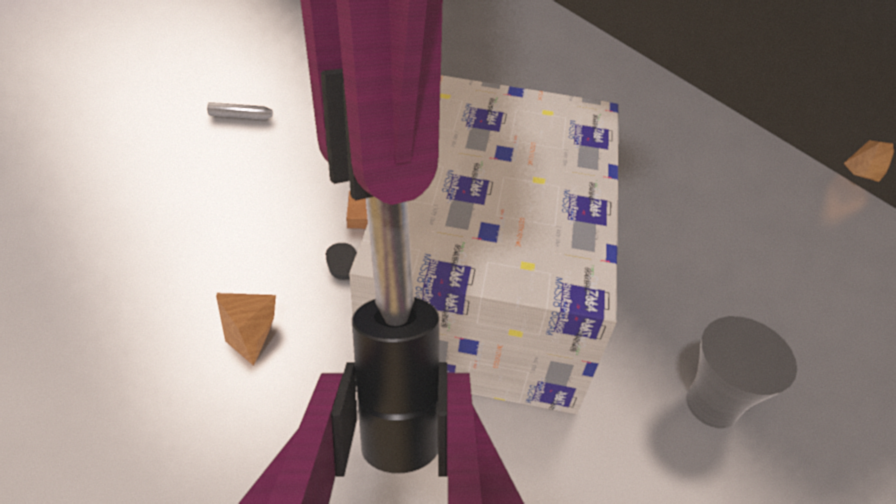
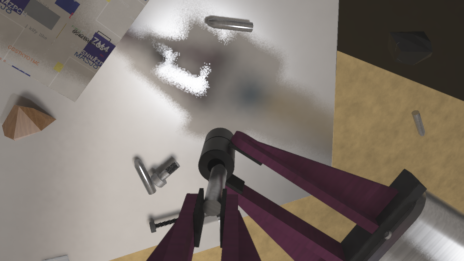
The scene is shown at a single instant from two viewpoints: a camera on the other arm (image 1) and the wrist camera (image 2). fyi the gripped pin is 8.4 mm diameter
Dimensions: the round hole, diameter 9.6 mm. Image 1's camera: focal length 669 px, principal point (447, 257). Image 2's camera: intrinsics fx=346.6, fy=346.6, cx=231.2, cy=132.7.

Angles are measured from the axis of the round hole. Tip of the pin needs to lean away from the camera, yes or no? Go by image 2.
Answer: Yes
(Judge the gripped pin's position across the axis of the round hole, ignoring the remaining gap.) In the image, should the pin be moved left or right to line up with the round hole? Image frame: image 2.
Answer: Left
